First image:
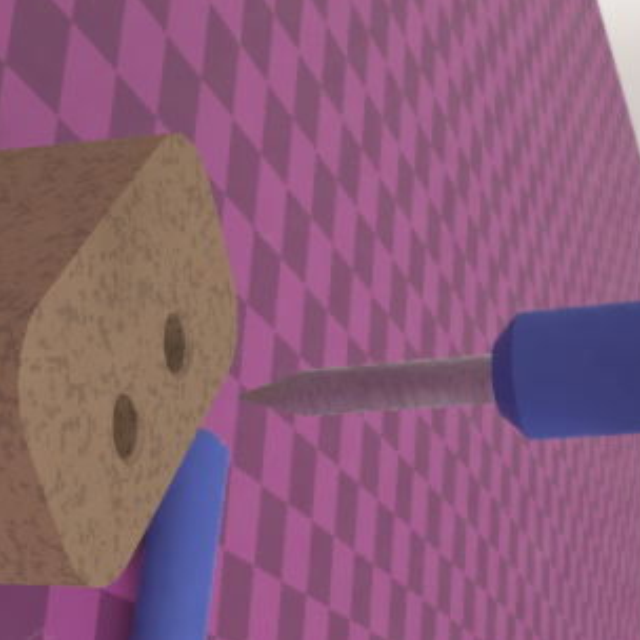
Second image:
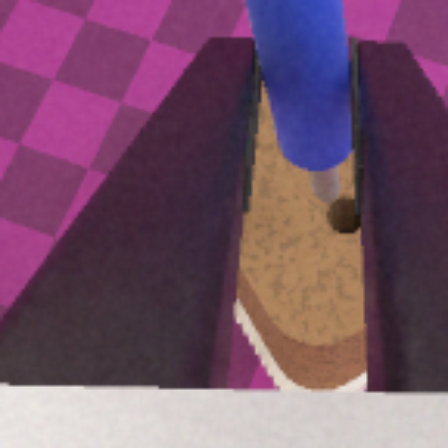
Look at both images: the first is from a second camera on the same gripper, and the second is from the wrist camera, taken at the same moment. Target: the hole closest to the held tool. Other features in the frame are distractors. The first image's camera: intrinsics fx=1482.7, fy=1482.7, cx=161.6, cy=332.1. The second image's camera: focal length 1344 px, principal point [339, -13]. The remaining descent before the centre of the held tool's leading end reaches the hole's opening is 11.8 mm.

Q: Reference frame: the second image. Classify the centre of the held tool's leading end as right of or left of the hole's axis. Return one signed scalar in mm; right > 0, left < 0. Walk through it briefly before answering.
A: Leading end at [329, 203], hole at [346, 214]
Gap along the axis ≈ 11.8 mm
Pushed straight in, it lands at [329, 232]
Its miss has a component of 16.7 px left
Scale that way ≈ 6.71 px/mm
Offset = 16.7 / 6.71 = 2.5 mm
Answer: -2.5

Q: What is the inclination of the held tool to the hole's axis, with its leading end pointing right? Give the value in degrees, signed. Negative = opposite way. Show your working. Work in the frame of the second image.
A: Leading end at [329, 203]
50 mm back along its center line: [300, 35]
If it were straight, that would be at [325, 34]
The difference has a component of 25.6 px left
At about 9.18 px/mm, that's 25.6 / 9.18 = 2.8 mm
Its tail end leans asin(2.8 / 50) = 3° that way, so its leading end points right
Answer: 3

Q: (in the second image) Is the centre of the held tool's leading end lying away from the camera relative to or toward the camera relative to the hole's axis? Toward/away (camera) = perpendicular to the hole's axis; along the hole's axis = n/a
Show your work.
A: The second image: leading end at [329, 203], hole at [346, 214]
The first image: leading end at [240, 398], hole at [130, 426]
Let g be the gap along the axis, d the offset away from the second image's camera, and s the offset to the right in the second image
s ≈ -2.5 mm
In the second image it looks 1.5 mm out along the axis: 0.36 g + 0.93 d + 0.02 s = 1.5
In the first image it looks 9.3 mm out along the axis: 0.9 g + 0.43 d + 0.03 s = 9.3
Solving: g = 11.8 mm, d = -2.9 mm
Answer: toward
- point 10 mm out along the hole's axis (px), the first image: [234, 425]
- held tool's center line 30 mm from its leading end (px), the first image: [609, 369]
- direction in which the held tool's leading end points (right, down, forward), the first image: [-0.91, 0.09, 0.41]
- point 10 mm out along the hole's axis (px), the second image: [346, 188]
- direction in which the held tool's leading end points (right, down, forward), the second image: [0.06, 0.50, 0.86]
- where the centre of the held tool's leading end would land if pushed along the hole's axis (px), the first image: [114, 400]
